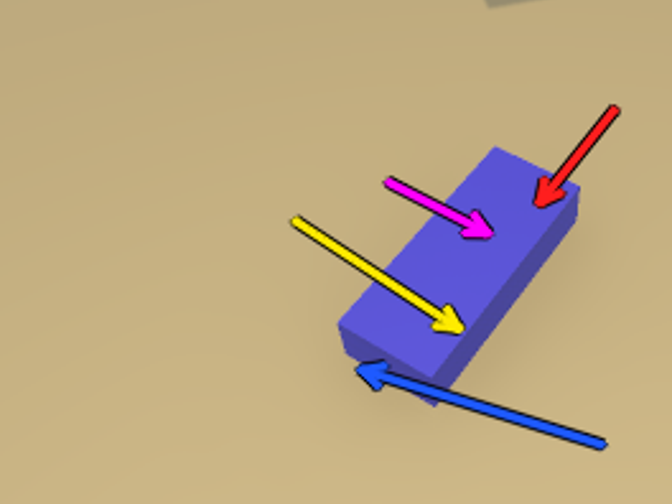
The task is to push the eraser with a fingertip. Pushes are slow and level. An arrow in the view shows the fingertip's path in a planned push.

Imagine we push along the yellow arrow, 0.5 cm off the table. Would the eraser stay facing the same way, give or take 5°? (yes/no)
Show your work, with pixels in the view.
The push goes from [295, 221] to [458, 328].
In the view, it goes mostly right.
The center of mass is at [467, 267].
The push's line passes below the center of mass.
Pushing right, below the center of mass, turns it counterclockwise.
Answer: no
